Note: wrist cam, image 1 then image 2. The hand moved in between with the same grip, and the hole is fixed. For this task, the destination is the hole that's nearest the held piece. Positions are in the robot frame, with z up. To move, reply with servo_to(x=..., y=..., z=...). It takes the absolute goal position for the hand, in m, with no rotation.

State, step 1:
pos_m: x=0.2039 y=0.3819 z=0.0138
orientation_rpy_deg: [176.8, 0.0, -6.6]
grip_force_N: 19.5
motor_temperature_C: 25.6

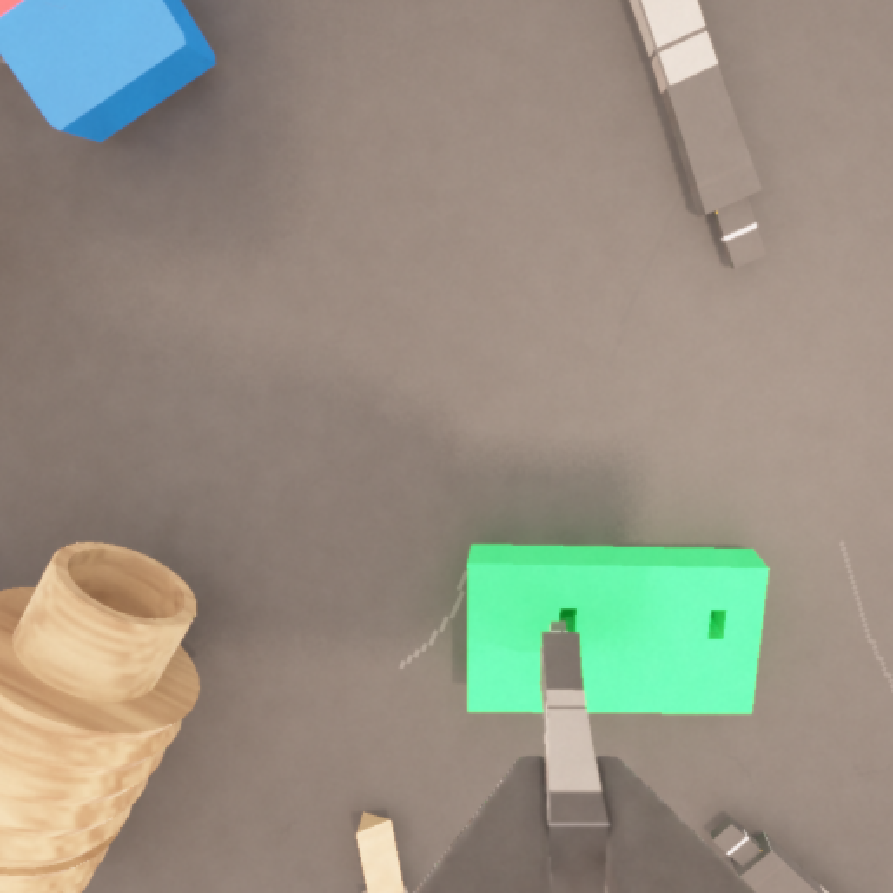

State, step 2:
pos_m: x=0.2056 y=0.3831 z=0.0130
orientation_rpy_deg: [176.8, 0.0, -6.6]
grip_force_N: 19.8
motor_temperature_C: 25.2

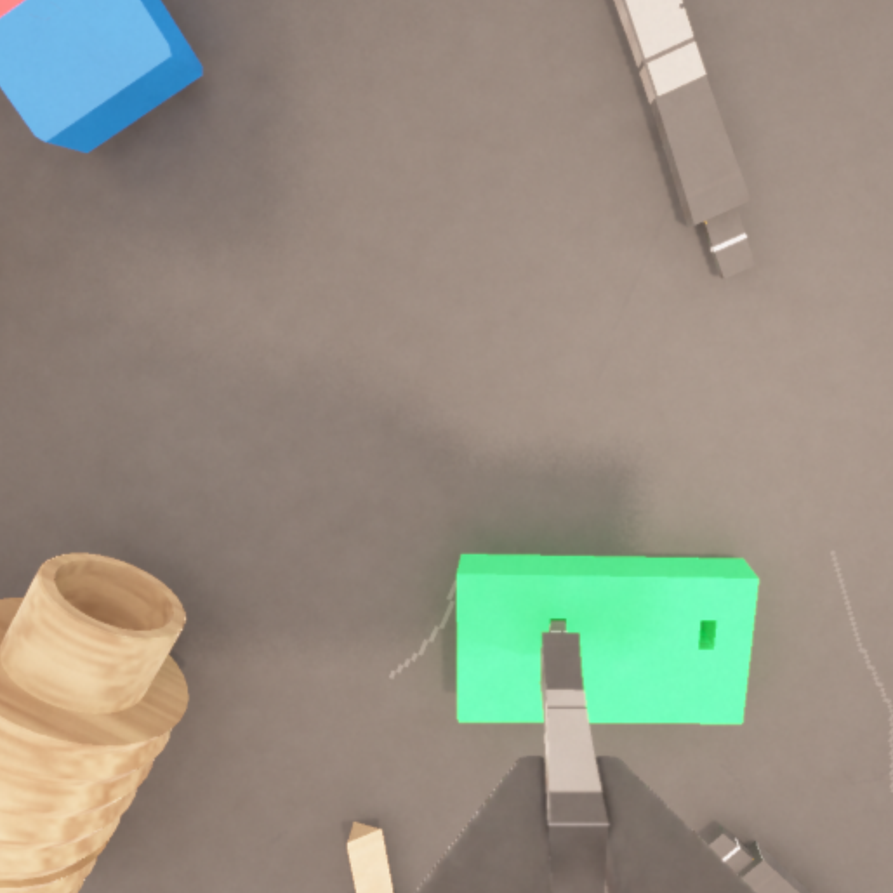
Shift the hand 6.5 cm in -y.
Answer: servo_to(x=0.2056, y=0.3181, z=0.0130)
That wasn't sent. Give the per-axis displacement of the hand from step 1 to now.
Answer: x=0.0017 y=0.0012 z=-0.0008
